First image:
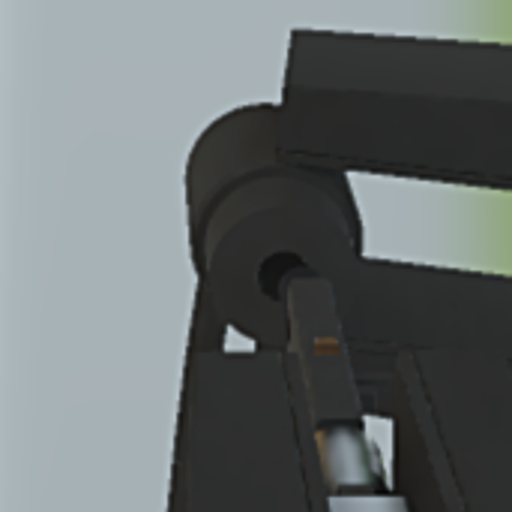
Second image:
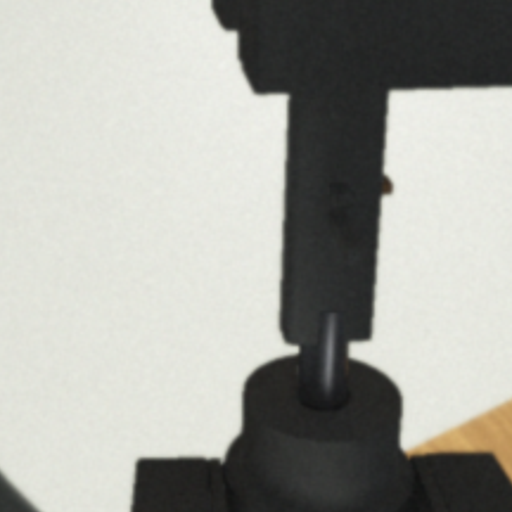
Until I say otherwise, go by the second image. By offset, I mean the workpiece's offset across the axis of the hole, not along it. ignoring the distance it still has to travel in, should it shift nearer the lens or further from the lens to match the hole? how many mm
further from the lens, 1.6 mm
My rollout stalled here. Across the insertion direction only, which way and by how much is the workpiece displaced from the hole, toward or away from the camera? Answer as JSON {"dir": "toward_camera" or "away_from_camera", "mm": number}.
{"dir": "toward_camera", "mm": 1.6}
